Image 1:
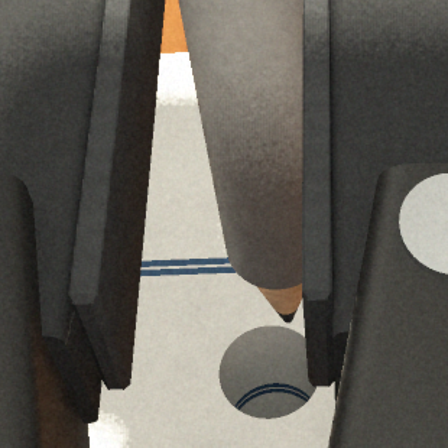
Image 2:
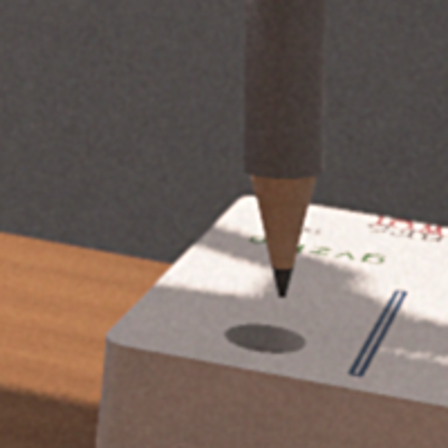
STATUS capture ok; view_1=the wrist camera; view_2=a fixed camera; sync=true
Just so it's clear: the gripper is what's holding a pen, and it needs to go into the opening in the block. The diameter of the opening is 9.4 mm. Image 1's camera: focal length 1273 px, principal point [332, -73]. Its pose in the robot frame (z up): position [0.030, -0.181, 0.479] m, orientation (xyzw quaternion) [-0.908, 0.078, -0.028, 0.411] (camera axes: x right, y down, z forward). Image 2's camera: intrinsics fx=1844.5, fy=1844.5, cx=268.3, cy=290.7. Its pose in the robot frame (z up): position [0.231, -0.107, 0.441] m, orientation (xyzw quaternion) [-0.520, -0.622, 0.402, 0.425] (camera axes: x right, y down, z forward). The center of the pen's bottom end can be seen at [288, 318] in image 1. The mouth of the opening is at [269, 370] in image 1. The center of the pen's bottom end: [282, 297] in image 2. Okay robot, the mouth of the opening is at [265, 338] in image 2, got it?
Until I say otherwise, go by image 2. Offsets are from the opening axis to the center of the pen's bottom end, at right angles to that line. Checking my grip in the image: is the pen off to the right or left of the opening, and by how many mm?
Right, 1.3 mm

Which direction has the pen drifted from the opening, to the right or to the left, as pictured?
It has drifted to the right.

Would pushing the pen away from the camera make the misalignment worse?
No

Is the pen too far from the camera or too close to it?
Too close to the camera, by 2.2 mm.

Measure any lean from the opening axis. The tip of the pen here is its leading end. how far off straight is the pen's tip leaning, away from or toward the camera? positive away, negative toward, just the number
-2.4°

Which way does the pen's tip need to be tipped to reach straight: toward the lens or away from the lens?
Away from the lens, by 2.4°.
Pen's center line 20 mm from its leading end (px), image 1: [273, 206]
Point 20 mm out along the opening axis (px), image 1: [258, 244]
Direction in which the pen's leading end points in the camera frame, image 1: [0.03, 0.67, 0.74]
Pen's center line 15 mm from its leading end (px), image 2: [283, 165]
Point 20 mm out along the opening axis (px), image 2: [285, 169]
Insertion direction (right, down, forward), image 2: [-0.11, 0.94, 0.31]
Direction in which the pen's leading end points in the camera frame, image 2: [-0.01, 0.96, 0.27]
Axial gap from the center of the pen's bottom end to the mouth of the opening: 5.9 mm
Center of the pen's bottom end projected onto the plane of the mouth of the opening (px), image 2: [276, 346]
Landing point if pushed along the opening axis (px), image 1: [290, 353]
